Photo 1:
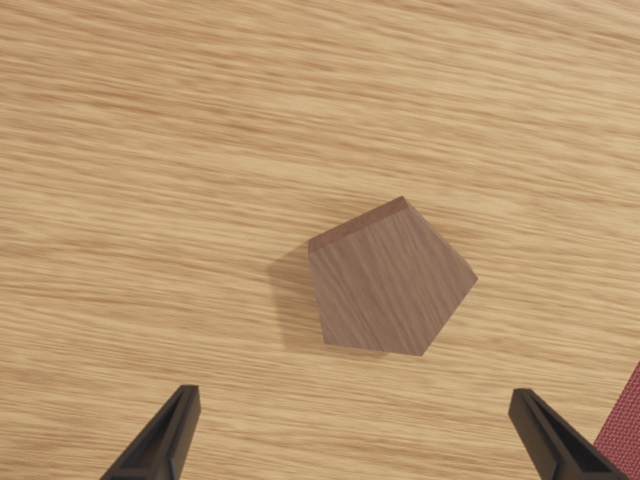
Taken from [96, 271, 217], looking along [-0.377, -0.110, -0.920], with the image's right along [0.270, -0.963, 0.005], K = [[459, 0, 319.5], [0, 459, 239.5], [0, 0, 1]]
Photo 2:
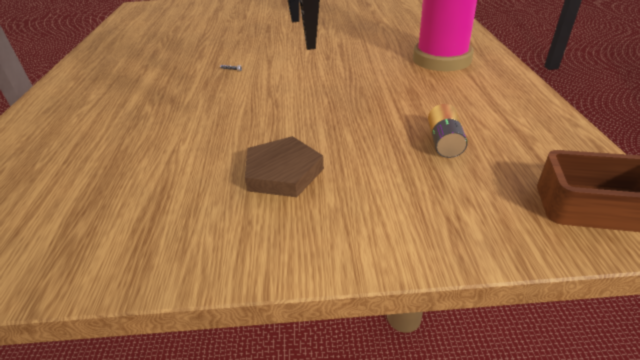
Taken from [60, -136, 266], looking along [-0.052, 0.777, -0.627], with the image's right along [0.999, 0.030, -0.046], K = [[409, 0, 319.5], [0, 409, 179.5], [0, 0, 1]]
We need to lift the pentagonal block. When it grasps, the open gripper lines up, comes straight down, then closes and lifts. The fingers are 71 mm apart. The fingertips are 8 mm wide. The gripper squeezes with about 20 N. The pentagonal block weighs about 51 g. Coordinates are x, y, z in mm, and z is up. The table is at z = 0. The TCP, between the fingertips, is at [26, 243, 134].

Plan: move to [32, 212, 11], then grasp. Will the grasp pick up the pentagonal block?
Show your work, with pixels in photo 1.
Open fingertips: [327, 218] and [475, 220]
Their height above the table: 11 mm
Way in: clear.
The fingers overlap it by 7 mm from their tips.
They meet a corner or a slope.
That's too steep for friction to hold.
Answer: No
